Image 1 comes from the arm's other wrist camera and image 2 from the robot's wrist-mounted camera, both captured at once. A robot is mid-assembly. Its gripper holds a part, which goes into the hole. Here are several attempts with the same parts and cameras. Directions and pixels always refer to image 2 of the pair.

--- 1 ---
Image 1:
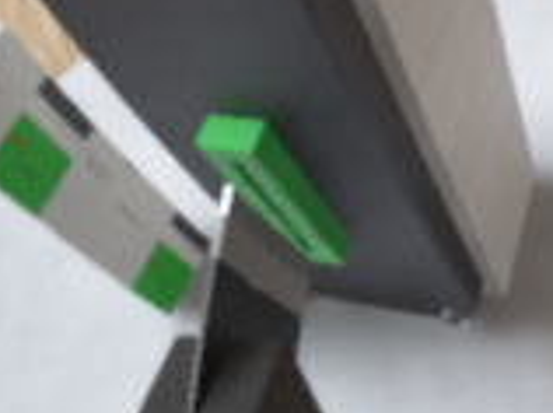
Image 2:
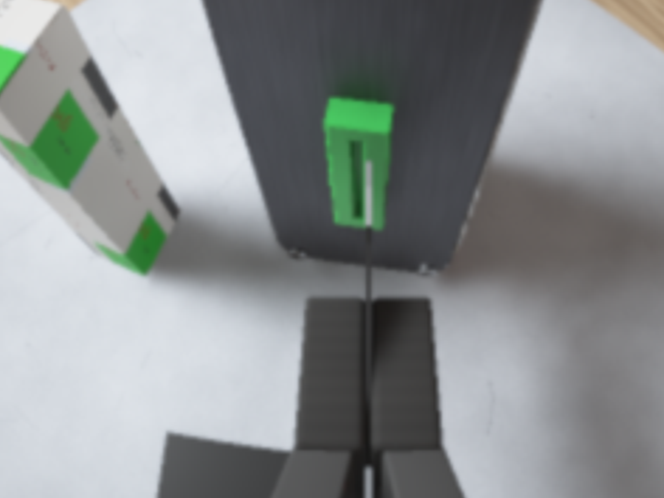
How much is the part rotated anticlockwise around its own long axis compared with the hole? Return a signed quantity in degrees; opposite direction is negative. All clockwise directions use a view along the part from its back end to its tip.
0

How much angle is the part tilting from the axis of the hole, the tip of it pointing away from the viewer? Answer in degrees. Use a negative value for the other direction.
-3

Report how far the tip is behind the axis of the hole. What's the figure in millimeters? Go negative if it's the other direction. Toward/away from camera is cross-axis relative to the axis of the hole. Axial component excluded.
-3.3

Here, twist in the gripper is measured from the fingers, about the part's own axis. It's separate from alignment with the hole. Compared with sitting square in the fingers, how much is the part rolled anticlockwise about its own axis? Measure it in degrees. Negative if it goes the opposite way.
0

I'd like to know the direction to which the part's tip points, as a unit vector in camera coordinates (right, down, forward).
[0.00, -0.92, 0.40]

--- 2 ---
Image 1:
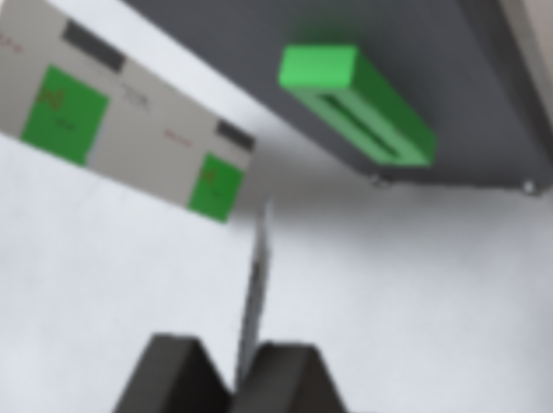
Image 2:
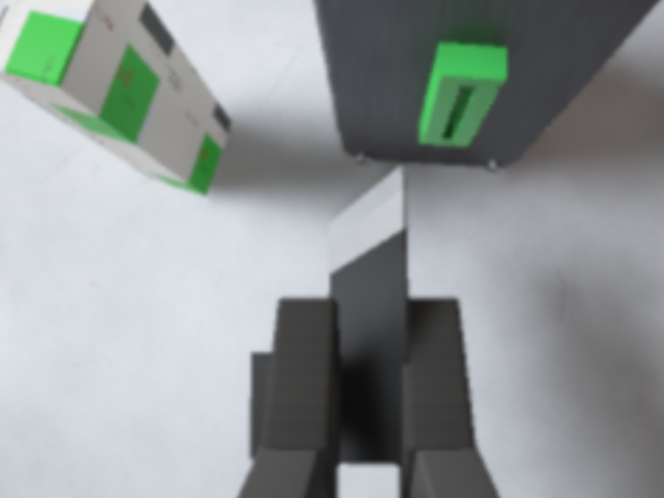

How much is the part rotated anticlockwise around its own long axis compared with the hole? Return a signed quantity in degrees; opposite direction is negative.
-26

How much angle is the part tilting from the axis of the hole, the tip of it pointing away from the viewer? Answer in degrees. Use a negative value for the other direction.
12

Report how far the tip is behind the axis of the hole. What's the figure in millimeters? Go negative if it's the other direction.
2.1

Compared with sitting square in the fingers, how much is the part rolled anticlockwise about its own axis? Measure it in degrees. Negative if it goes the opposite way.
-26

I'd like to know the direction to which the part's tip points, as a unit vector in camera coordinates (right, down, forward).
[0.00, -0.92, 0.40]

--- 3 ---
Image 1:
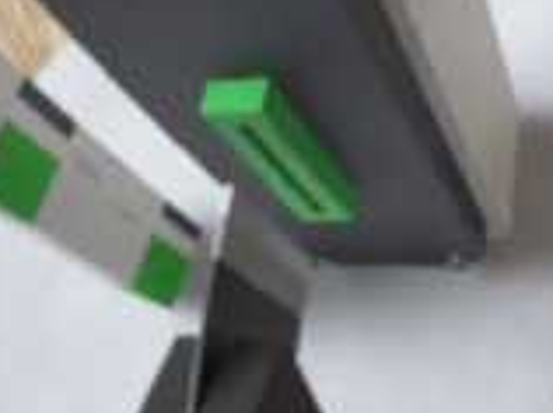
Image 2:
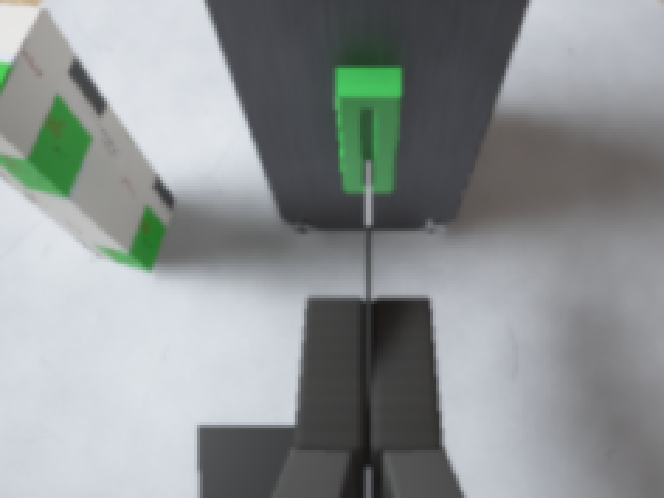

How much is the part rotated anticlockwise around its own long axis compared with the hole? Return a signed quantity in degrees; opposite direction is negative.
0

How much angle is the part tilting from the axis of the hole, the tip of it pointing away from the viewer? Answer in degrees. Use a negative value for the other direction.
0

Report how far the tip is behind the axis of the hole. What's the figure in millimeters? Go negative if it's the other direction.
0.0

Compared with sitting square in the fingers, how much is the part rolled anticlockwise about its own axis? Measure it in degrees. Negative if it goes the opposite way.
0

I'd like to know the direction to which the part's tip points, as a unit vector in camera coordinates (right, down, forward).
[0.00, -0.92, 0.40]

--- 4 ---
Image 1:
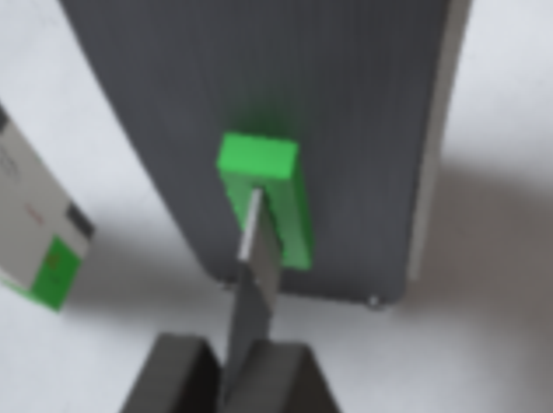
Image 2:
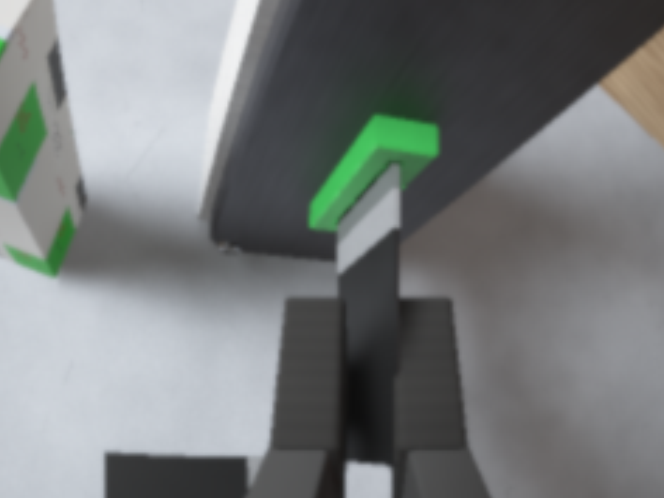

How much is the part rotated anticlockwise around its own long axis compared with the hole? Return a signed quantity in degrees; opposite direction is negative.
0

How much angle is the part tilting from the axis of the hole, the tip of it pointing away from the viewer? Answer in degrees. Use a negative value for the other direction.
0

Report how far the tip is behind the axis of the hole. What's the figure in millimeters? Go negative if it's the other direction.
0.1

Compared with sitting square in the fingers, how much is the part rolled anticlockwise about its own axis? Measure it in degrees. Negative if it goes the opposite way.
-19

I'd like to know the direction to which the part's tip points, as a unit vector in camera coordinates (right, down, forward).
[0.00, -0.92, 0.40]
